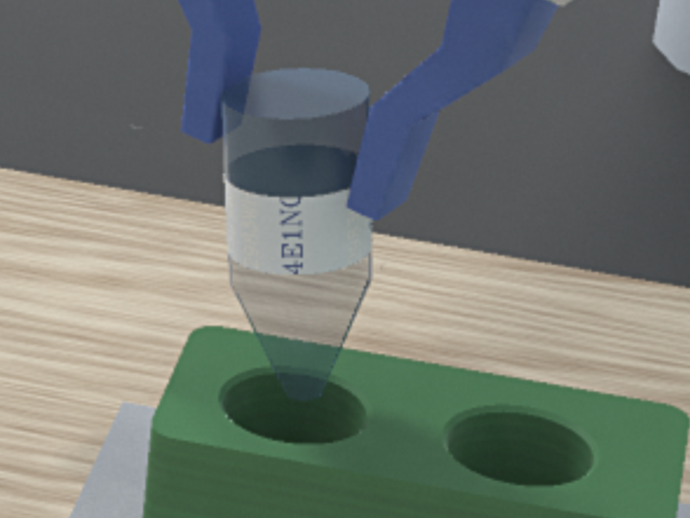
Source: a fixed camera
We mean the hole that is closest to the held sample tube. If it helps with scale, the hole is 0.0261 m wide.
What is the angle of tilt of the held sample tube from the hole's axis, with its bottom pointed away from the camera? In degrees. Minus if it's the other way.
-4
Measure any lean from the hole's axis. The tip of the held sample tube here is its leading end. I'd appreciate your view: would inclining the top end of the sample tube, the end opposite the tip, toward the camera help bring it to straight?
Yes
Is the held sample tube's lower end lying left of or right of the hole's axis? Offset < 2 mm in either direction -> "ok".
ok
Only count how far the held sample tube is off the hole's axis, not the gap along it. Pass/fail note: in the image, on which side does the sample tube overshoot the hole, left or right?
Right
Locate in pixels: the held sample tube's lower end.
(304, 392)
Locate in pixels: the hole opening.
(295, 404)
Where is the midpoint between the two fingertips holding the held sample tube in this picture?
(292, 164)
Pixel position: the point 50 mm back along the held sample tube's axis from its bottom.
(296, 136)
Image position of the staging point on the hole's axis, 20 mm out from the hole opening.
(306, 308)
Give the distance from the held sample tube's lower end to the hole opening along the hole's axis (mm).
3 mm
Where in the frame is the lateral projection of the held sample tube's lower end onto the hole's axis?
(296, 392)
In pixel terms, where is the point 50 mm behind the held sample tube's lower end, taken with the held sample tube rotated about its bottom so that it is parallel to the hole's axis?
(334, 146)
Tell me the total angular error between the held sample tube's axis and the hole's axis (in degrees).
9 degrees
